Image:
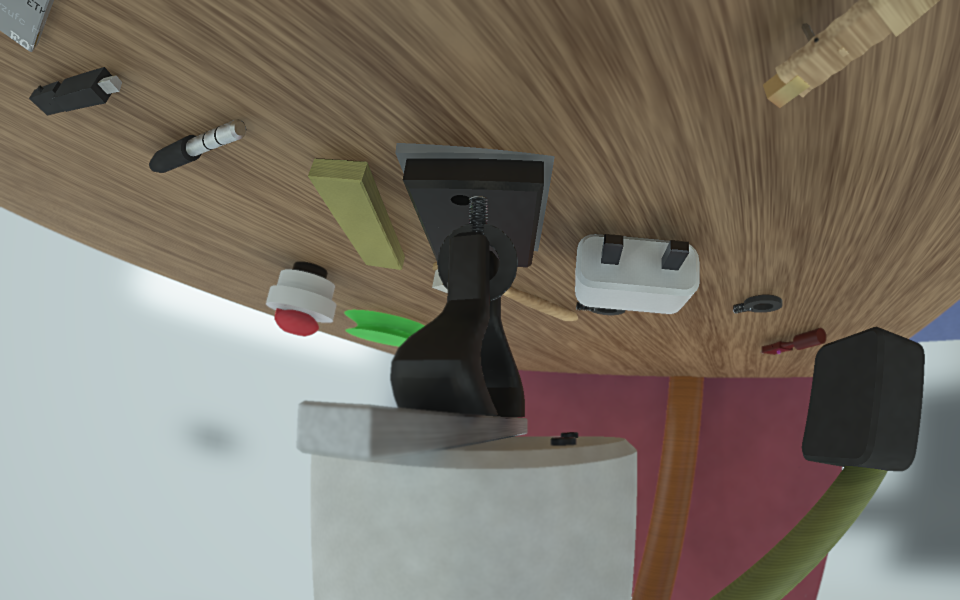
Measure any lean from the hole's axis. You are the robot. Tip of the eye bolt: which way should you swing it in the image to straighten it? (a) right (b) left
a
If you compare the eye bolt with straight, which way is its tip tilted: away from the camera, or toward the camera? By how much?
Toward the camera, 13 degrees
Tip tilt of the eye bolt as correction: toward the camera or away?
As correction, the tip should be tilted 13° away from the camera.
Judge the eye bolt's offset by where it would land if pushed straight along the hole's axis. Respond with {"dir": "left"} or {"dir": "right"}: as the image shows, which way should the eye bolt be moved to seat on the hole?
{"dir": "left"}
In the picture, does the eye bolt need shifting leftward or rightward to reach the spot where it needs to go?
It needs shifting leftward.
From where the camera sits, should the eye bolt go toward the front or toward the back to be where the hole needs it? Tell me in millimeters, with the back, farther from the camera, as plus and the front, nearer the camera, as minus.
+8.6 mm
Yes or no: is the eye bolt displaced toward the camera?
Yes
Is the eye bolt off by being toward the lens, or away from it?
Toward the lens, 8.6 mm.
